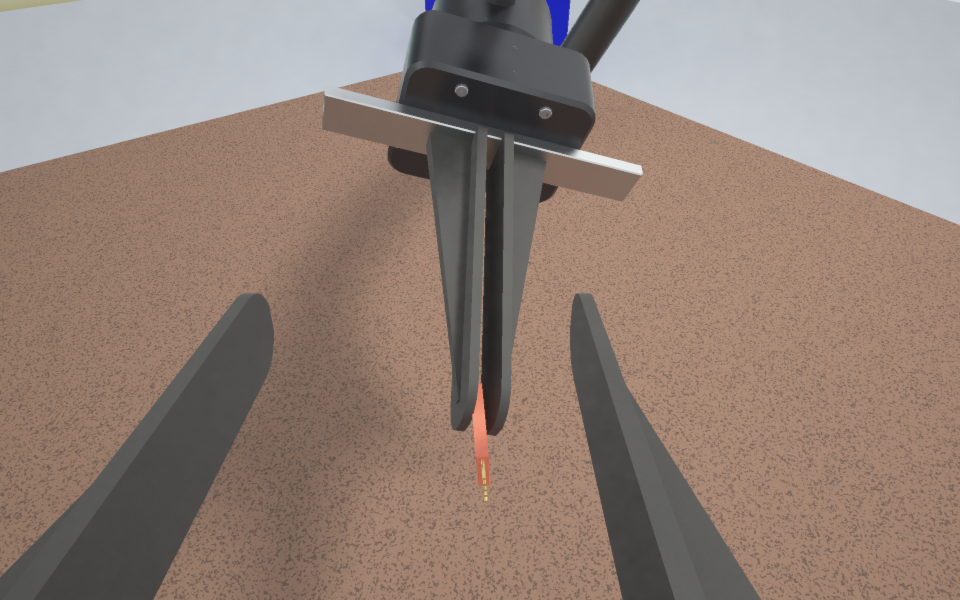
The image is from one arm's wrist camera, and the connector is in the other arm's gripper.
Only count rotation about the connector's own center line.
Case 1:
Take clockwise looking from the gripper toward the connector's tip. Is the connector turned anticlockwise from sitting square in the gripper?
No
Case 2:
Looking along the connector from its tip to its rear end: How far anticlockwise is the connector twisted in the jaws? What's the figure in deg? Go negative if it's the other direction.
19
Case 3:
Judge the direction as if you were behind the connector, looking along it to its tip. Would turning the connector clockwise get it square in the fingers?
No
